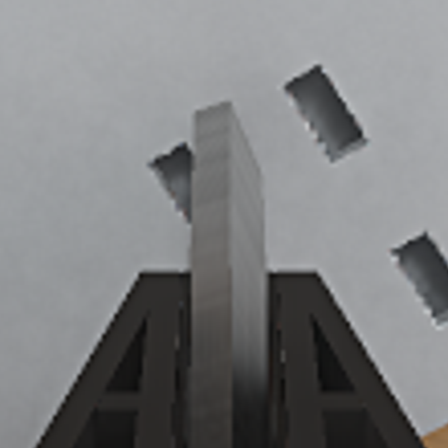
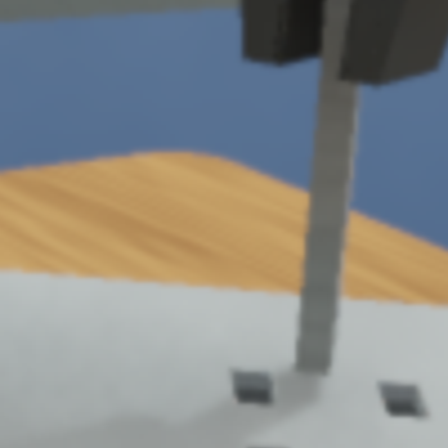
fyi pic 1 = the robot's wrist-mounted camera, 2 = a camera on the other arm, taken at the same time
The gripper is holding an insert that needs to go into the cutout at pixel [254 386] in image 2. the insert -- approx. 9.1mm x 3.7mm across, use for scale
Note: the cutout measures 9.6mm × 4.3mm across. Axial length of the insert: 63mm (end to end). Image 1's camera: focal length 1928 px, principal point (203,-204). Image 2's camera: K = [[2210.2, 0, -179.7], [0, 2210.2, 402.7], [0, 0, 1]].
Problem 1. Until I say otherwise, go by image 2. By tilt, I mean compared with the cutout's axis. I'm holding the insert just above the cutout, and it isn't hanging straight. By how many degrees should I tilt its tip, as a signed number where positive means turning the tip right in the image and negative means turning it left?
-3°
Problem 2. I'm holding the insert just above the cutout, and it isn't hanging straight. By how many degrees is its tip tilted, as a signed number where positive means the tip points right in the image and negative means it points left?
3°
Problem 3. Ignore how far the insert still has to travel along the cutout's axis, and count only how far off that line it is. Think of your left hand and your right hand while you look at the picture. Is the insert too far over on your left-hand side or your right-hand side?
It's too far over on the right-hand side.
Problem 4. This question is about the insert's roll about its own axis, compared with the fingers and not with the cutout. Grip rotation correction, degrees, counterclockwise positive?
-21°
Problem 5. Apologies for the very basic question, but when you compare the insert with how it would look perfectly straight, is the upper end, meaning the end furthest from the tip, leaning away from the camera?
No
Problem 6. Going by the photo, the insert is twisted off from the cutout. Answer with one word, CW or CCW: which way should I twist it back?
CCW
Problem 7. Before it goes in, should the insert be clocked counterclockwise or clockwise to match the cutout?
counterclockwise
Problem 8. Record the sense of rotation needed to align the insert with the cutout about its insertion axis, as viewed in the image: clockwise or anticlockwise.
anticlockwise
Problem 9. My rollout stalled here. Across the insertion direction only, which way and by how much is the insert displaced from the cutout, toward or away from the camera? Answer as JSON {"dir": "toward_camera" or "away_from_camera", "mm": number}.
{"dir": "away_from_camera", "mm": 4.5}
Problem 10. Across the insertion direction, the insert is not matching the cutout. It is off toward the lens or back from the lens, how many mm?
Back from the lens, 4.5 mm.
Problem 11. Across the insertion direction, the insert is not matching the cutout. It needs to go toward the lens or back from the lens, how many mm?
Toward the lens, 4.5 mm.
